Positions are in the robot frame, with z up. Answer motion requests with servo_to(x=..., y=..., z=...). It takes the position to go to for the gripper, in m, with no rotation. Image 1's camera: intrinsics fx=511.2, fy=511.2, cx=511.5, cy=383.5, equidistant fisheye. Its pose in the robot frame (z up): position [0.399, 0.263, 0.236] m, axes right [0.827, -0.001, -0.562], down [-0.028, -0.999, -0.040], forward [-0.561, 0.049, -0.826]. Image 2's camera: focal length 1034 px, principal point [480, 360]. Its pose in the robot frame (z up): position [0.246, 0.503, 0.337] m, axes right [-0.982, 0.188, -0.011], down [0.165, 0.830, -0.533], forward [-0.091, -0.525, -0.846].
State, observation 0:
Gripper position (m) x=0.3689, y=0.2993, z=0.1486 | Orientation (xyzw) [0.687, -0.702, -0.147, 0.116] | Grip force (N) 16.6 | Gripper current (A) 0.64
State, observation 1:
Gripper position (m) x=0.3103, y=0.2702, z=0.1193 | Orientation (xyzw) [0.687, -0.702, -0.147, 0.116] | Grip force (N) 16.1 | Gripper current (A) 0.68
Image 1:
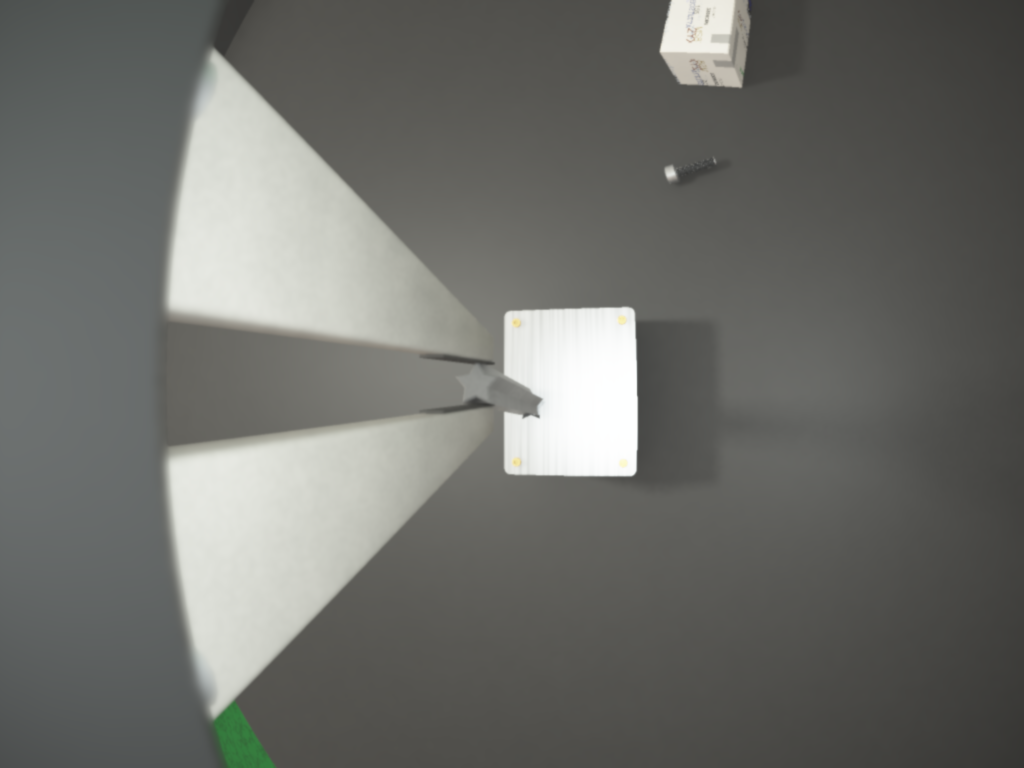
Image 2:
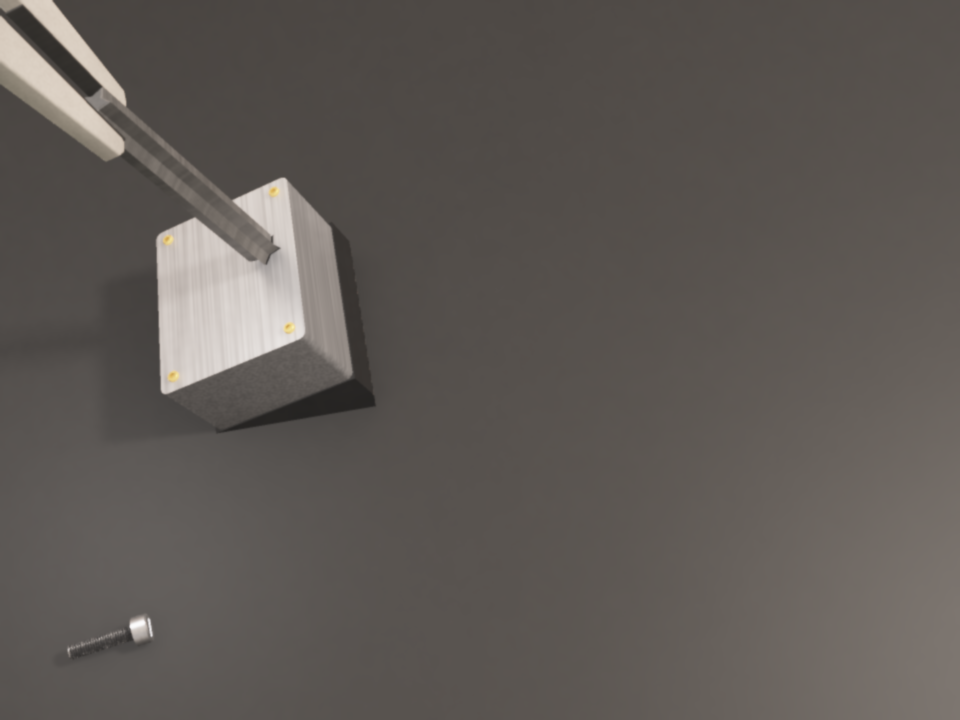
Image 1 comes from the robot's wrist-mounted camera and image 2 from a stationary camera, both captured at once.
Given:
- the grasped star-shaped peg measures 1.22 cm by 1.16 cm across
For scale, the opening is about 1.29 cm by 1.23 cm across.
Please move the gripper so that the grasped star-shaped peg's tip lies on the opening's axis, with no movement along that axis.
servo_to(x=0.3106, y=0.2688, z=0.1192)
